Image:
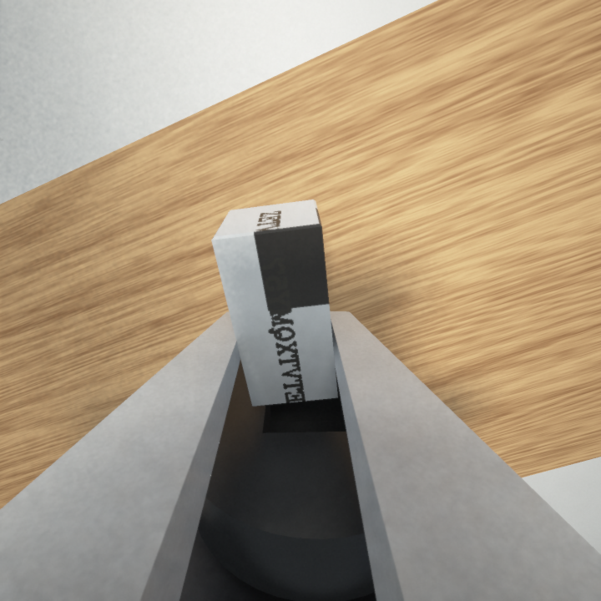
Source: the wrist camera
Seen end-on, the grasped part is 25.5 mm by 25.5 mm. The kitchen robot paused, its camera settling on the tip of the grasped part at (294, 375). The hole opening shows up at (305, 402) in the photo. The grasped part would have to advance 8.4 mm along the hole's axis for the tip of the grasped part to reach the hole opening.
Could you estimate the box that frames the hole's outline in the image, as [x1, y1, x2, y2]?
[262, 378, 352, 433]
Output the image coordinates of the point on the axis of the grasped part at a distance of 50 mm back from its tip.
(270, 227)
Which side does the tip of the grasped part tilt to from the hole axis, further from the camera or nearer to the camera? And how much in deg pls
Further, 6 deg
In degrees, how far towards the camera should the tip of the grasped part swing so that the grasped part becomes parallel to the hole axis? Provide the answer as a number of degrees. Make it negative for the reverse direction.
6
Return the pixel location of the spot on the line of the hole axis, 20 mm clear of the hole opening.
(305, 349)
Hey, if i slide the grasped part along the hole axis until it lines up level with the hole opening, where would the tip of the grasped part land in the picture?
(295, 396)
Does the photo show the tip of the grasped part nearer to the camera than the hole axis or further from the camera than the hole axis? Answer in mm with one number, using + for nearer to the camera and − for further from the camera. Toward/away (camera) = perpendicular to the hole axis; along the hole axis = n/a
-3.6
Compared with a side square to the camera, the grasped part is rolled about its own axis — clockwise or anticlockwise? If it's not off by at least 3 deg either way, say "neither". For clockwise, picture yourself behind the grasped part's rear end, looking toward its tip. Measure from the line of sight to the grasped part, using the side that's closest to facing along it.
Clockwise
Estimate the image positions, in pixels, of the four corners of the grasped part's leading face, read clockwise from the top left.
(261, 356), (328, 349), (335, 397), (254, 406)
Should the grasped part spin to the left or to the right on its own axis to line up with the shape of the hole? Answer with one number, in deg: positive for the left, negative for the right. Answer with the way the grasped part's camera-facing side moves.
0
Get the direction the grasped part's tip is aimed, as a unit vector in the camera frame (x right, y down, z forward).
[0.13, 0.88, 0.47]
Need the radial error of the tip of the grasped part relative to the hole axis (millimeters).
5.0 mm
